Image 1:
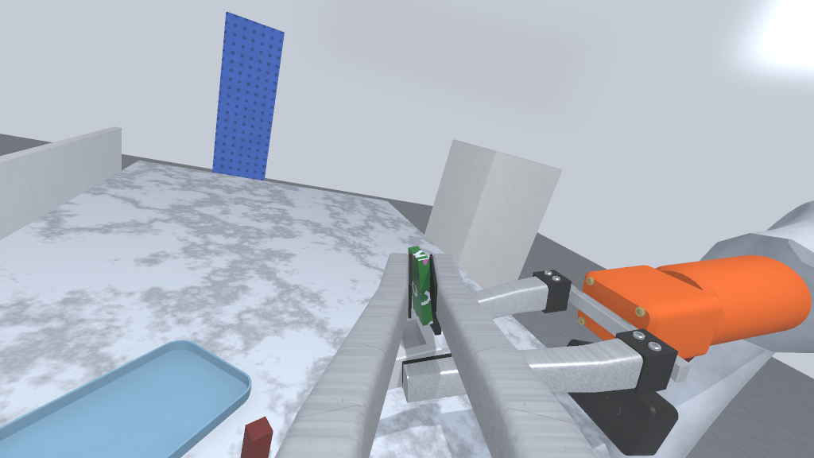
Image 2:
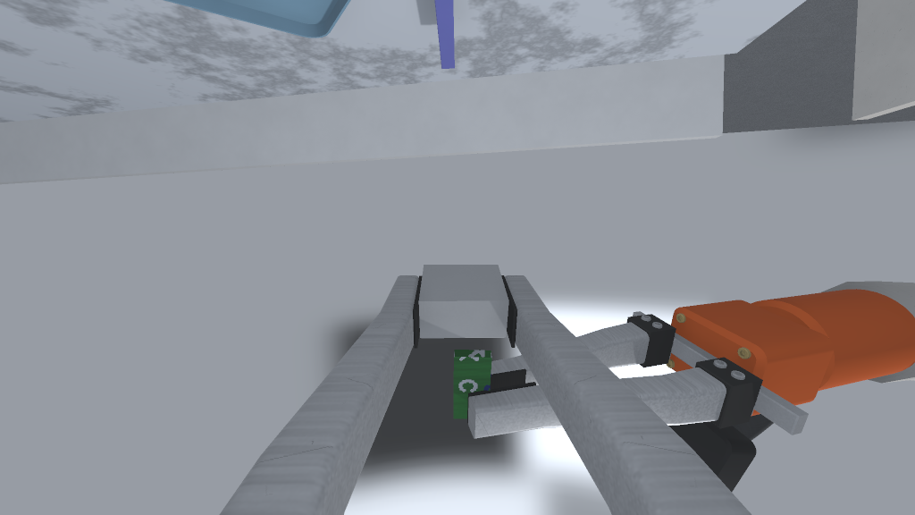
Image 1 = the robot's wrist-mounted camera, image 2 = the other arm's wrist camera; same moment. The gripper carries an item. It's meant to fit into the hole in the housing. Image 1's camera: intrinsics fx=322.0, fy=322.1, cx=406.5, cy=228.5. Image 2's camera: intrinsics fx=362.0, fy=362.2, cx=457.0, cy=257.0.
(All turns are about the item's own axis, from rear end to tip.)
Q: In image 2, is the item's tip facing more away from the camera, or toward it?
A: Toward
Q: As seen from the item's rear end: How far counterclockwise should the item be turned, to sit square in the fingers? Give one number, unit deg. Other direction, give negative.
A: -17
